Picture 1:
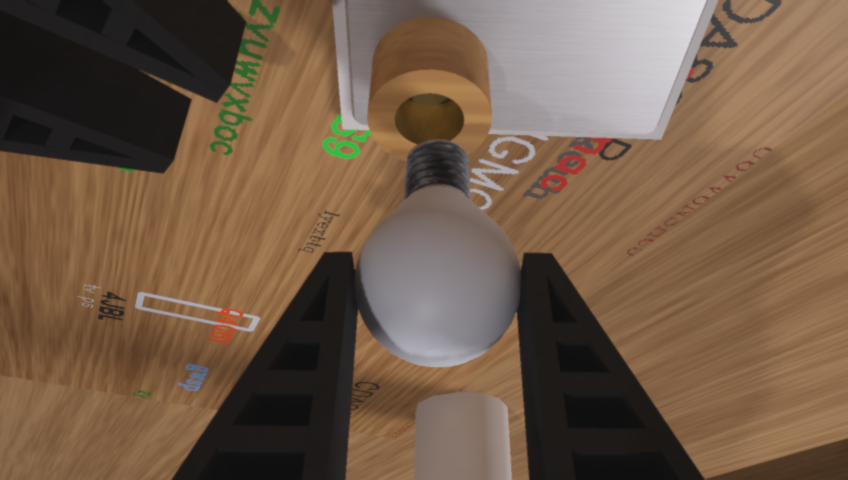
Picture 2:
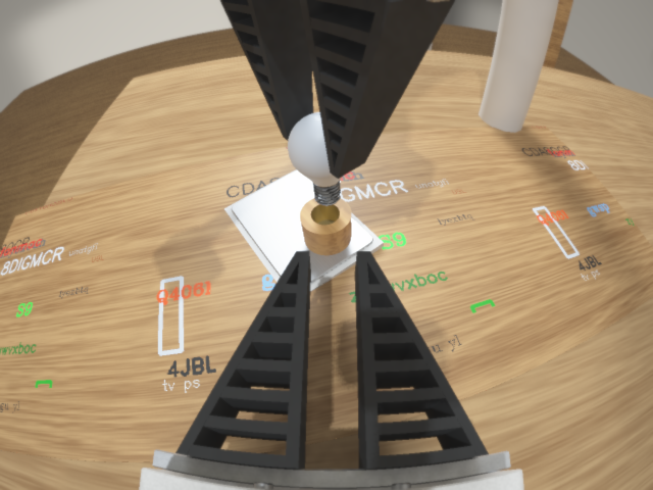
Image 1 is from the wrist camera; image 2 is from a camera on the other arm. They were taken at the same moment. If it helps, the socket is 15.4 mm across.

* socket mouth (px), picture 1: [429, 120]
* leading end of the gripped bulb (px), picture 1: [437, 160]
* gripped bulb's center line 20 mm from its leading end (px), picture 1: [437, 232]
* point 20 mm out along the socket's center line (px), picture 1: [428, 187]
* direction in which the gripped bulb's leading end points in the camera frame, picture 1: [0.01, -0.78, 0.62]
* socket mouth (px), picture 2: [325, 213]
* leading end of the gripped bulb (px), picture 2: [327, 196]
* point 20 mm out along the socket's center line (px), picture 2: [322, 186]
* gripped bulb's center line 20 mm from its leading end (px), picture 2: [324, 167]
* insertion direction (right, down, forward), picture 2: [0.07, 0.59, 0.80]
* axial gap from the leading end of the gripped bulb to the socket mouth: 8.8 mm
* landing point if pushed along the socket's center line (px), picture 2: [328, 208]
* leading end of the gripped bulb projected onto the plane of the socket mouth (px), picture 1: [437, 133]
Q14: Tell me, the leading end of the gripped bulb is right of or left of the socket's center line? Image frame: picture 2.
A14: right
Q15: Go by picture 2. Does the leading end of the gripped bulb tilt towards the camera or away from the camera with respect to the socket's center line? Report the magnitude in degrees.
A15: 0 degrees
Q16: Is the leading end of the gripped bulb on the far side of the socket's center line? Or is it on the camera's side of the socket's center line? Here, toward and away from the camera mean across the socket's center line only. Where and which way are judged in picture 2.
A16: far side
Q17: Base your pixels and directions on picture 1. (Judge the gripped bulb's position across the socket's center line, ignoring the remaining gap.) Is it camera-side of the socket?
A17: No.
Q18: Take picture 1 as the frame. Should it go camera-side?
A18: Yes.
